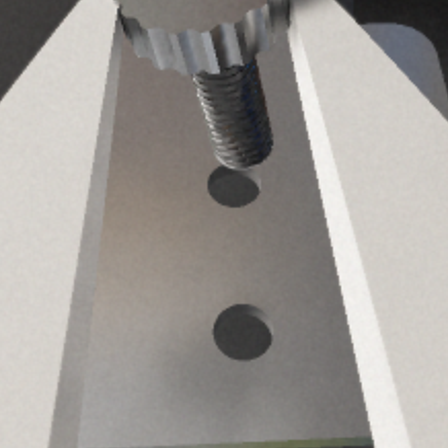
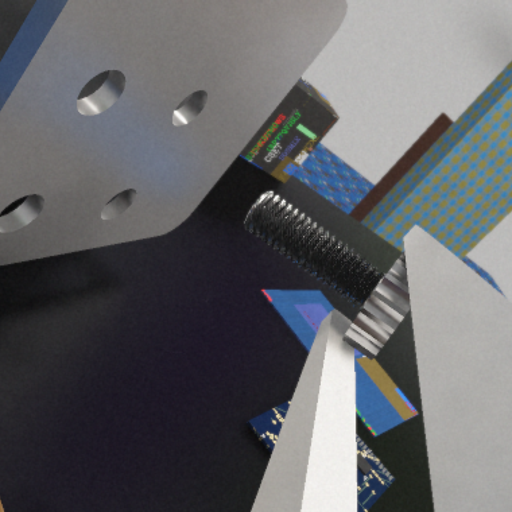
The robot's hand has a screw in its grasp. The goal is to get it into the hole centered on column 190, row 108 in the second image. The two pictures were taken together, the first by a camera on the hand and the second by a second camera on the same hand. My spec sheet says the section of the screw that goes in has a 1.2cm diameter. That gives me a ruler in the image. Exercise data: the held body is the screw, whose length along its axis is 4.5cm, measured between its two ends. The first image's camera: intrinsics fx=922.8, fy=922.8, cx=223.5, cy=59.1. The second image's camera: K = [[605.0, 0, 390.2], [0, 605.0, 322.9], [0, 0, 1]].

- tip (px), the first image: [244, 146]
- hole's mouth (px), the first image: [234, 184]
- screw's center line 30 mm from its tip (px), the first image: [216, 38]
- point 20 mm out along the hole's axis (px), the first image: [234, 132]
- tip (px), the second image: [257, 209]
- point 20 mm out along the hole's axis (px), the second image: [241, 160]
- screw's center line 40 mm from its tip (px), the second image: [387, 301]
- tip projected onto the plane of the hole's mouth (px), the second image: [154, 105]
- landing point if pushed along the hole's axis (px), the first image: [241, 244]
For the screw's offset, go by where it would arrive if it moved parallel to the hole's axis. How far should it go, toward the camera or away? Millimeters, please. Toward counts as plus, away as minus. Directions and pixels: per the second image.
-14.8 mm
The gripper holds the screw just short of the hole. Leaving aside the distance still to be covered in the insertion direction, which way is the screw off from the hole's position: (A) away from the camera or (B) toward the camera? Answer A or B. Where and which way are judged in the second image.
B
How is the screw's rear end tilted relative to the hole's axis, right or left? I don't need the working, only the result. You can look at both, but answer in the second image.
right
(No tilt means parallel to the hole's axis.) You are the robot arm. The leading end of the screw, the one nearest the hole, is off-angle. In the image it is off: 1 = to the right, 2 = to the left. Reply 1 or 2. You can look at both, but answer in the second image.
2
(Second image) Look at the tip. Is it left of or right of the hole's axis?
left
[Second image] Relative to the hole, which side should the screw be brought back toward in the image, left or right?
Right
